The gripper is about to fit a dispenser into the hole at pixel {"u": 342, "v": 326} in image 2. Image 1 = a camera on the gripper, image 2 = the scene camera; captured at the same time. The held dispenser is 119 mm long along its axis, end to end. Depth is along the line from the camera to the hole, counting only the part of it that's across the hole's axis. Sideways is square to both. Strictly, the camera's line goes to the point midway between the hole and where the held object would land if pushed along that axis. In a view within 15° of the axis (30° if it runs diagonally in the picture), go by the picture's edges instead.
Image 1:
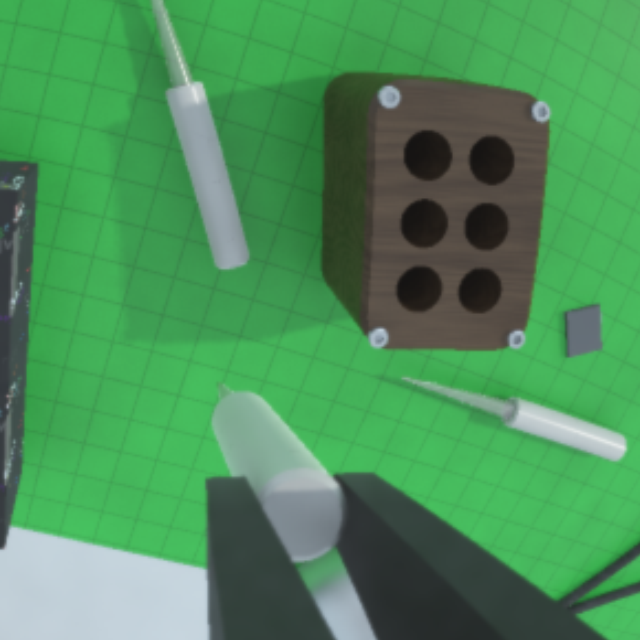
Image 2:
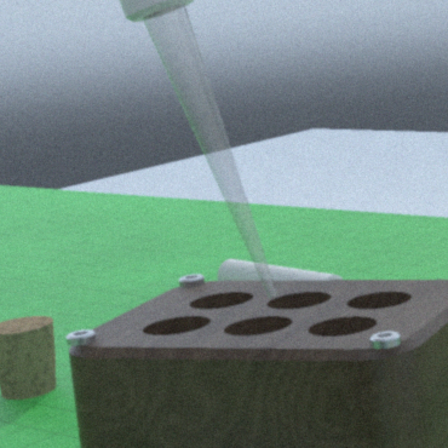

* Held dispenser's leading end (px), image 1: (219, 384)
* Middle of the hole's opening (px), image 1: (419, 289)
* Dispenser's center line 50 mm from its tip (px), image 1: (240, 418)
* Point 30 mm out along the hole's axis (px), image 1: (455, 324)
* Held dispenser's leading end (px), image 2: (273, 296)
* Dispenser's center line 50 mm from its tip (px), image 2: (169, 26)
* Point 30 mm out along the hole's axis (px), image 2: (329, 193)
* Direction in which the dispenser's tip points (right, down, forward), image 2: [0.35, 0.94, 0.04]
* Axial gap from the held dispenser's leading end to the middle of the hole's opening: 25 mm
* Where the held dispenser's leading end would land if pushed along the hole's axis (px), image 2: (288, 435)
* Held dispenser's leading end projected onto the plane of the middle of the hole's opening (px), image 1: (210, 350)
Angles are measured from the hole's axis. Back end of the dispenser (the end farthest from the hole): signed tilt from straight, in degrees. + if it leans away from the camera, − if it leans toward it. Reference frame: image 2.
7.3°
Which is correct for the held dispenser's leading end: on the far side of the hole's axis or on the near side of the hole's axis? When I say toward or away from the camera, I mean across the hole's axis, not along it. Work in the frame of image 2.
Near side
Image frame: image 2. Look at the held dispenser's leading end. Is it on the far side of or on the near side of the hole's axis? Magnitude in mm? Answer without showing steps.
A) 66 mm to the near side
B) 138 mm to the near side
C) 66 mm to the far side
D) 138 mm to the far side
A
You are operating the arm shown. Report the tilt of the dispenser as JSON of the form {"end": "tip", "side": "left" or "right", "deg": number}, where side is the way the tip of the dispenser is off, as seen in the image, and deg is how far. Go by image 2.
{"end": "tip", "side": "right", "deg": 14.8}
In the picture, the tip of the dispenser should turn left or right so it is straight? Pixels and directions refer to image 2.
left
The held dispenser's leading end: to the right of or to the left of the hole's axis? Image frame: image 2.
Left
